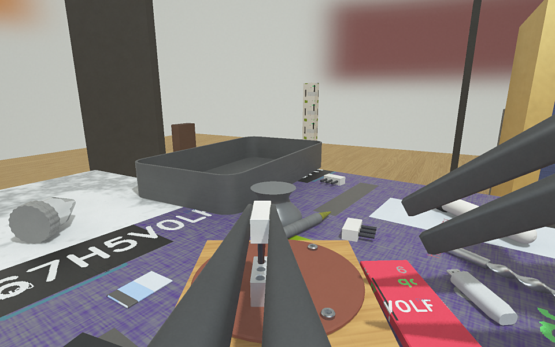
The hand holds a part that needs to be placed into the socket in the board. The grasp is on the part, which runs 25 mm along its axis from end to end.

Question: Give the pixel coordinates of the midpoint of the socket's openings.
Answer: x=261, y=268
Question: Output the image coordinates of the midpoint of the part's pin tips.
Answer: x=261, y=254
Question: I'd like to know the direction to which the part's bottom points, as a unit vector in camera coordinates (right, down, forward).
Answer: [0.00, 0.97, 0.25]
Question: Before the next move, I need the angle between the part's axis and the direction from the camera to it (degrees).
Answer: 61°
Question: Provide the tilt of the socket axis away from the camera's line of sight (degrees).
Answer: 59°
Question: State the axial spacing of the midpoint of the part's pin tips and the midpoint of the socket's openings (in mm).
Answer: 8 mm
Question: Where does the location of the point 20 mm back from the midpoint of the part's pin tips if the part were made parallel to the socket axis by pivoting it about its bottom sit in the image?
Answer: x=261, y=217
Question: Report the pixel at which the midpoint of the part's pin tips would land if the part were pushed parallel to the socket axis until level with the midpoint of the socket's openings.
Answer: x=262, y=268
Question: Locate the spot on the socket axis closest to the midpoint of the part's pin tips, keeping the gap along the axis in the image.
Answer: x=260, y=254
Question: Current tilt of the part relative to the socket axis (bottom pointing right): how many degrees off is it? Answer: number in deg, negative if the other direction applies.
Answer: 0
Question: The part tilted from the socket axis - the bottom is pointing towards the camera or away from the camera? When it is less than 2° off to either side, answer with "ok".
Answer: ok
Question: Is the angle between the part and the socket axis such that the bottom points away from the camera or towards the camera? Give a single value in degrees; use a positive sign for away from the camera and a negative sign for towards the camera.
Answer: 0
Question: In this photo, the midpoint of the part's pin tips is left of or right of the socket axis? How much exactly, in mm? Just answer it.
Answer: right, 1 mm
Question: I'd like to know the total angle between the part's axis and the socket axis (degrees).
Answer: 0°
